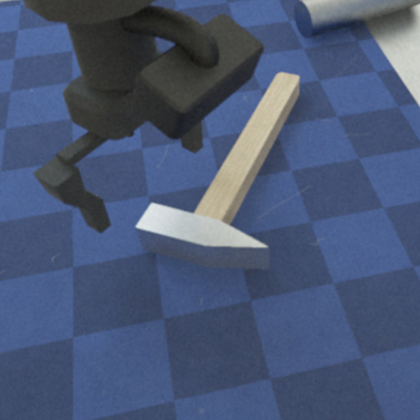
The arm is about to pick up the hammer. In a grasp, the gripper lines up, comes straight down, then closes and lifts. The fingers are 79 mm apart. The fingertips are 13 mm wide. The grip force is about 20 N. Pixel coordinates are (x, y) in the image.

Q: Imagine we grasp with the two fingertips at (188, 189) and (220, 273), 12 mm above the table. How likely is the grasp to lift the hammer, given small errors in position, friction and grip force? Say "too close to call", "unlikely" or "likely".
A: likely
